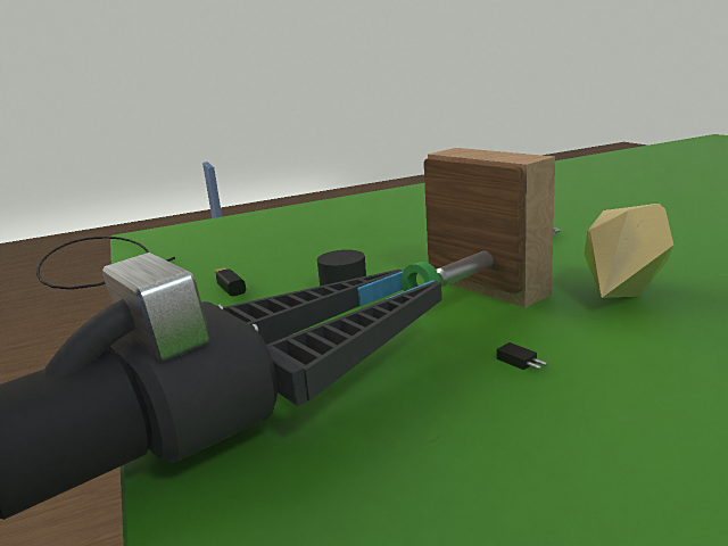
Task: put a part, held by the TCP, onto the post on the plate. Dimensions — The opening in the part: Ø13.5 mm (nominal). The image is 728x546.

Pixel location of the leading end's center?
(425,280)

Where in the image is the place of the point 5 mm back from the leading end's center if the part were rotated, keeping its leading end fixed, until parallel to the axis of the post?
(419,282)

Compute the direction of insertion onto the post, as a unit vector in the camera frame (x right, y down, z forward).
[0.77, -0.28, 0.58]

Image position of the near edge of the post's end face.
(442,276)

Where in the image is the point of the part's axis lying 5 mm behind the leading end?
(419,282)

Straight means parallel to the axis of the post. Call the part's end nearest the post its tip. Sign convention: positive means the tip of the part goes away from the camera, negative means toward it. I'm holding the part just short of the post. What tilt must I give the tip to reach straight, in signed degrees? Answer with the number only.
-9

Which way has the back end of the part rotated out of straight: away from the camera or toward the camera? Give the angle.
Toward the camera, 9°

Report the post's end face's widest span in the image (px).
12 px

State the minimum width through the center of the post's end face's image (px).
8 px

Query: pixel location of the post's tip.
(438,278)

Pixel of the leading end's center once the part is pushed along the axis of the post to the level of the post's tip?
(437,275)
